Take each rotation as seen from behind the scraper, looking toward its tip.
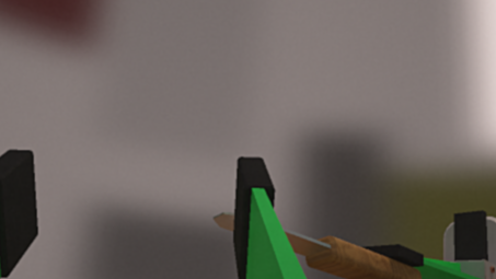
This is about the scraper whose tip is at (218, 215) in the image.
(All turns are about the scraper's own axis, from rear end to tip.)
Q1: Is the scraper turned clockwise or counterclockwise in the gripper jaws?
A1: clockwise
